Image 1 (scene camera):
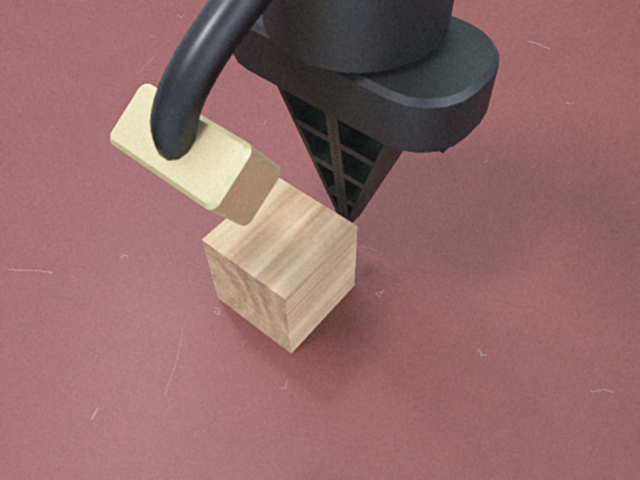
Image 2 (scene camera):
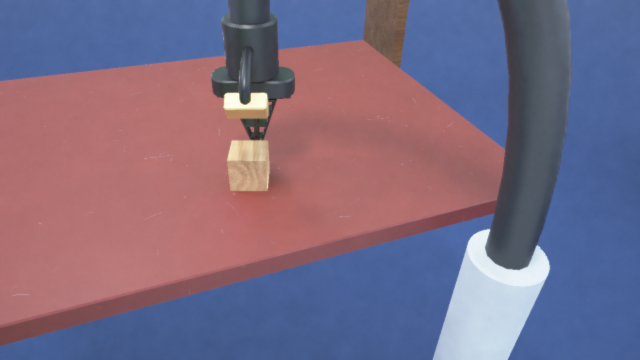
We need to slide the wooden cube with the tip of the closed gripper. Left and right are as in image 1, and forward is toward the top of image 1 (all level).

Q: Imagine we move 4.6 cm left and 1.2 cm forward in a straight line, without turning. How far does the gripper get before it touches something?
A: About 2.2 cm
